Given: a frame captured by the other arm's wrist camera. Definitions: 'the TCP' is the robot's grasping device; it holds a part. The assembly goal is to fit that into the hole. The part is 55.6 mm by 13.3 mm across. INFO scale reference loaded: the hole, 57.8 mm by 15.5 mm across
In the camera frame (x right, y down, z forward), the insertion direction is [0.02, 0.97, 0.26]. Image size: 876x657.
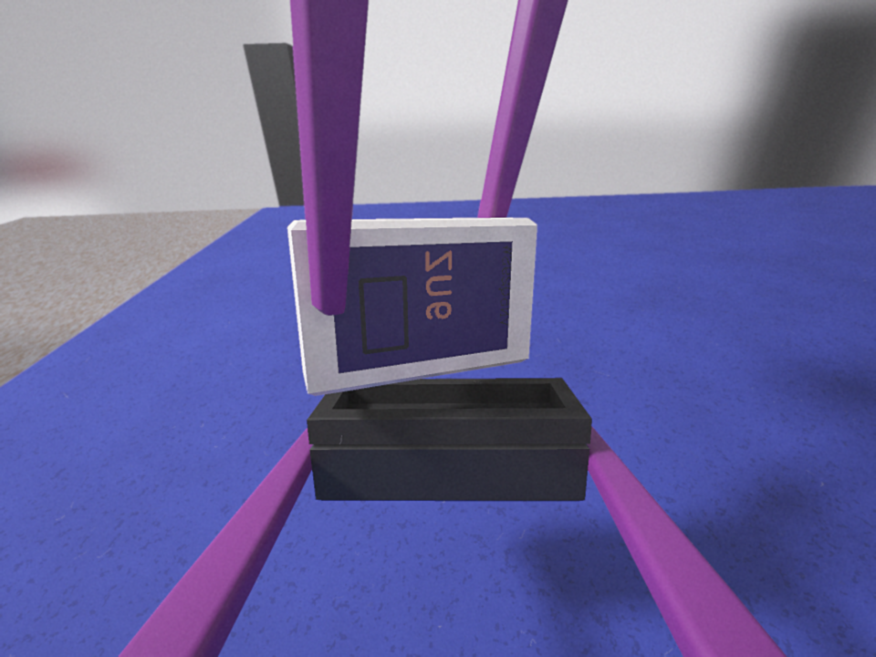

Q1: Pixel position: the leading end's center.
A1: (420, 370)

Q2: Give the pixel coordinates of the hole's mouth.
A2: (447, 395)

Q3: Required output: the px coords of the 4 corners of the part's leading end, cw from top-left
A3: (310, 378), (500, 350), (520, 362), (315, 396)

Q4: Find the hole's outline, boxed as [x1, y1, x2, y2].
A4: [331, 383, 566, 409]

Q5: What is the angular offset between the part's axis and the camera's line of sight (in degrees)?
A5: 67.7

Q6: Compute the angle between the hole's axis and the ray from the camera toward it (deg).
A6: 65.6

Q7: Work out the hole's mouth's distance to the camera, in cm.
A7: 10.7 cm

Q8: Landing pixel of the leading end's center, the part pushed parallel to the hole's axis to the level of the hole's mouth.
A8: (421, 400)

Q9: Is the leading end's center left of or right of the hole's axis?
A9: left

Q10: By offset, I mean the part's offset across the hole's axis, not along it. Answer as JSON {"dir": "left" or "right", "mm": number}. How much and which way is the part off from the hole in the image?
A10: {"dir": "left", "mm": 6.9}

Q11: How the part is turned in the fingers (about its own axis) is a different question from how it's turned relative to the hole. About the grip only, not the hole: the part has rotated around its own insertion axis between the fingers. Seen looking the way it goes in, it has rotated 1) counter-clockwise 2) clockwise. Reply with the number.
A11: 2

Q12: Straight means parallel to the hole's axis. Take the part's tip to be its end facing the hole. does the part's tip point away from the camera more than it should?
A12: yes

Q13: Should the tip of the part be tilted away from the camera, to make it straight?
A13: No

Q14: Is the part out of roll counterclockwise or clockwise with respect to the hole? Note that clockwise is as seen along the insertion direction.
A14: counterclockwise

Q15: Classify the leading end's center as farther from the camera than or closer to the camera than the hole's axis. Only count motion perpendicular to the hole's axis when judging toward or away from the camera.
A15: closer

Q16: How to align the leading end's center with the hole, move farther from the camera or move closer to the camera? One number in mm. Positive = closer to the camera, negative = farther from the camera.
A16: -2.5

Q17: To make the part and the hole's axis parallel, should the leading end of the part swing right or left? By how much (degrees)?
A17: 0.8 degrees right

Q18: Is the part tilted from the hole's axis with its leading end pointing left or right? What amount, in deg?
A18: 0.8 degrees left
